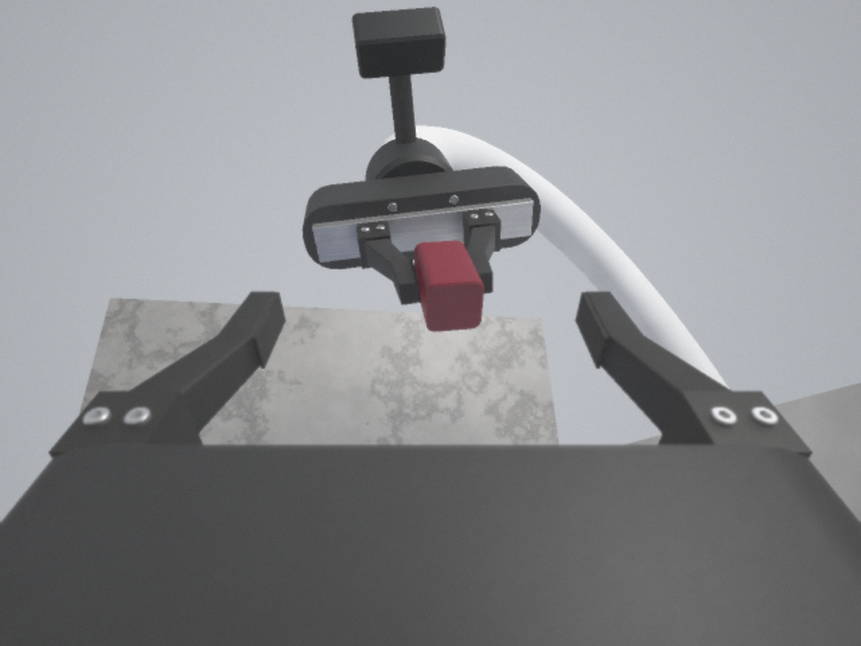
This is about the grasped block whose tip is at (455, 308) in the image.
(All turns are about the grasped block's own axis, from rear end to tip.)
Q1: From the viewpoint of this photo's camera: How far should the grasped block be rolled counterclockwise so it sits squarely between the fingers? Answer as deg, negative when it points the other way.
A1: 4
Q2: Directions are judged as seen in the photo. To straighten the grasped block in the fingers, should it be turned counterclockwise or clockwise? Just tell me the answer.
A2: counterclockwise
